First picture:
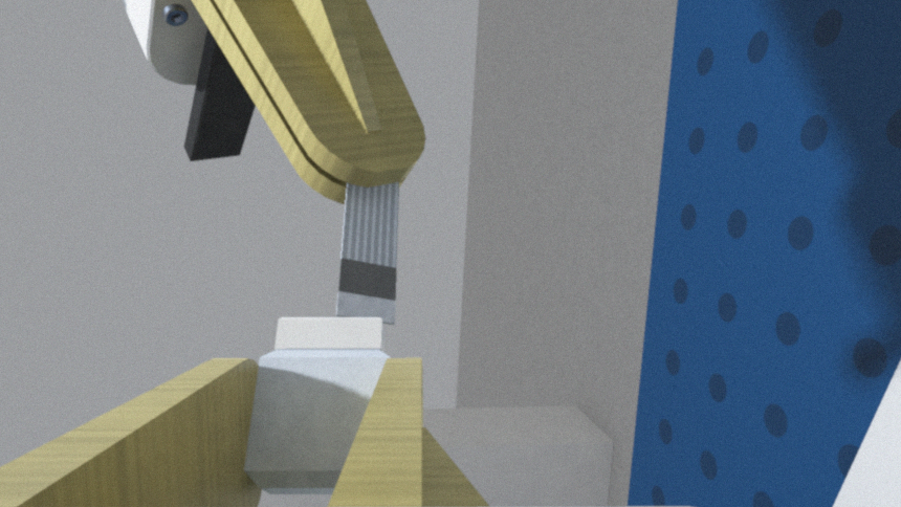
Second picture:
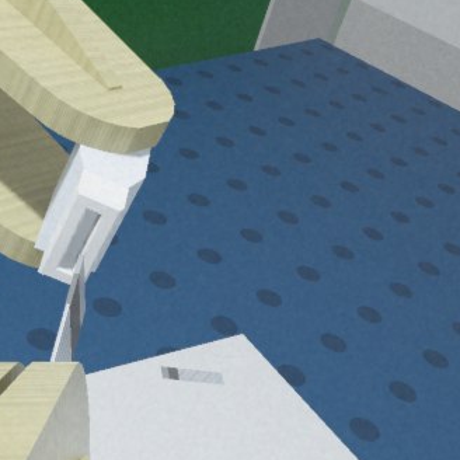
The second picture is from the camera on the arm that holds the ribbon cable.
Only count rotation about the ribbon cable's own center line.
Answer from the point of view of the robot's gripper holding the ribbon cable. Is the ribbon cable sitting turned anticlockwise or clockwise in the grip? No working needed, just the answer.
clockwise

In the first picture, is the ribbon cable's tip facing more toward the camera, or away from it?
toward

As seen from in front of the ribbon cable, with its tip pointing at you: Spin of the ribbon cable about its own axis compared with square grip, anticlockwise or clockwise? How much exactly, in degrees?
anticlockwise, 3°

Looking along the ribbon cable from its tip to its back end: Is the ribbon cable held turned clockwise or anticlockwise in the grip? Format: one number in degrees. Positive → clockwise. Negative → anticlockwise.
-3

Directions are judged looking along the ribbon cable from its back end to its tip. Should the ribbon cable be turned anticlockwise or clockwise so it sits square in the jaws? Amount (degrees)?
anticlockwise, 3°
